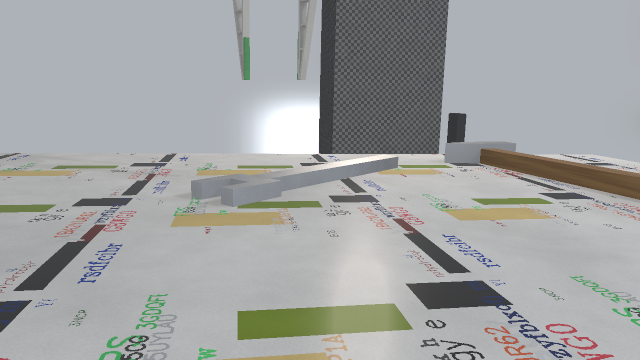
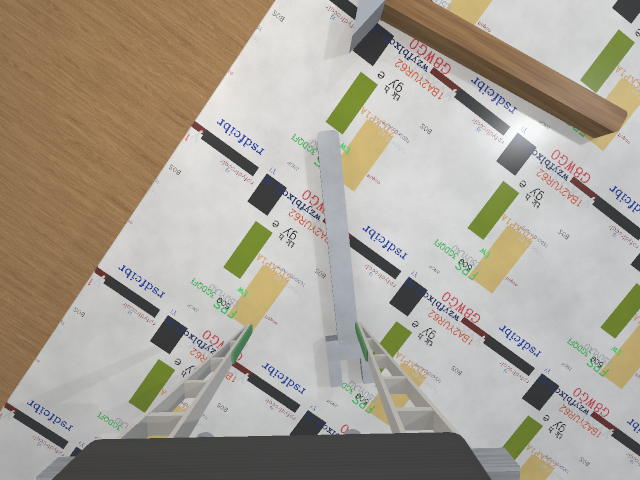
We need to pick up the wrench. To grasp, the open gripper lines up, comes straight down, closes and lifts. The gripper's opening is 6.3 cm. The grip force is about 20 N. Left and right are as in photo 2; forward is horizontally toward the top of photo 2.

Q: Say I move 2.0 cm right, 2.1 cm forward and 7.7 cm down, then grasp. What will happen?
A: It's held firmly, and lifts cleanly.
